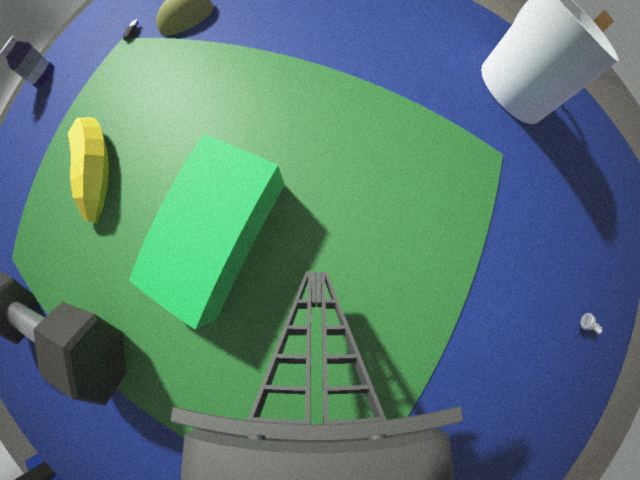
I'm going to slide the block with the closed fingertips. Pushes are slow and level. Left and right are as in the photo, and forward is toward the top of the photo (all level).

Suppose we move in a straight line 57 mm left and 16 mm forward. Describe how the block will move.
It slides, and turns clockwise by about 15° (seen from above).
